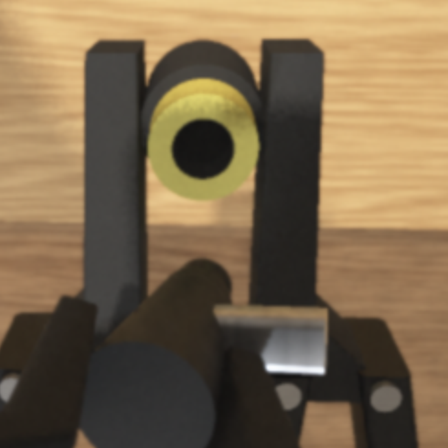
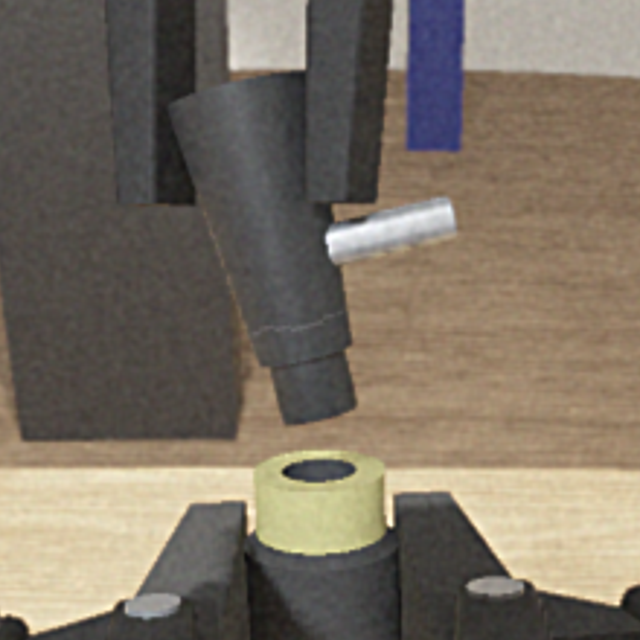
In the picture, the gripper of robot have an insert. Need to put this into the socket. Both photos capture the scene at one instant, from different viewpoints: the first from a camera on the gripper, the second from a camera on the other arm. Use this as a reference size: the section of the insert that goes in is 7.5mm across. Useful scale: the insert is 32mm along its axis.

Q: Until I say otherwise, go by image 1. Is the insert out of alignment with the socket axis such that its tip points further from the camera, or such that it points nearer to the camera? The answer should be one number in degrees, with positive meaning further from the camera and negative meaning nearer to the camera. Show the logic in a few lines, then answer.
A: Tip at (204, 284)
30 mm back along its center line: (145, 400)
If it were straight, that would be at (207, 437)
The difference has a component of 33.2 px nearer to the camera
At about 8.19 px/mm, that's 33.2 / 8.19 = 4.1 mm
Its tail end leans asin(4.1 / 30) = 8° that way, so its tip points further from the camera
Final answer: +8
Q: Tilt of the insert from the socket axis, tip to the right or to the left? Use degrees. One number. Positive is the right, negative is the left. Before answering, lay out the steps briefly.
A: Tip at (204, 284)
30 mm back along its center line: (145, 400)
If it were straight, that would be at (207, 437)
The difference has a component of 60.4 px to the left
At about 10.43 px/mm, that's 60.4 / 10.43 = 5.8 mm
Its tail end leans asin(5.8 / 30) = 11° that way, so its tip points to the right
Final answer: +11
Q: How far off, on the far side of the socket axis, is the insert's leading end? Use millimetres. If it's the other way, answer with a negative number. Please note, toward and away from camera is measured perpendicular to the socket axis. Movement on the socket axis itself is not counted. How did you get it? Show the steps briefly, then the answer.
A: Image 1: tip at (204, 284), socket at (203, 149)
Image 2: tip at (320, 415), socket at (319, 470)
Let g be the gap along the axis, d the offset away from image 1's camera, and s the offset to the right in image 1
s ≈ -0.3 mm
In image 1 it looks 16.9 mm out along the axis: 0.34 g + 0.94 d = 16.9
In image 2 it looks 5.2 mm out along the axis: 0.95 g - 0.32 d + 0.02 s = 5.2
Solving: g = 10.3 mm, d = 14.3 mm
Final answer: +14.3
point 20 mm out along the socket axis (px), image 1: (204, 213)
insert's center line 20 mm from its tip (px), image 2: (269, 209)
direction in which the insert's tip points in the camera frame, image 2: [0.24, 0.94, 0.22]
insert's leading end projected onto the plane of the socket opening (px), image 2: (324, 516)
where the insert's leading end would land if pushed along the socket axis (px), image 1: (203, 248)
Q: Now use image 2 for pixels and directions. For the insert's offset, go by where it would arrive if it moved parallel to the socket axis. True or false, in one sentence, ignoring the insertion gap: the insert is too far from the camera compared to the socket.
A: False, it is not too far from the camera.
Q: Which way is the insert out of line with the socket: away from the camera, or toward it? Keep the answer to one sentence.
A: It is out of line toward the camera.
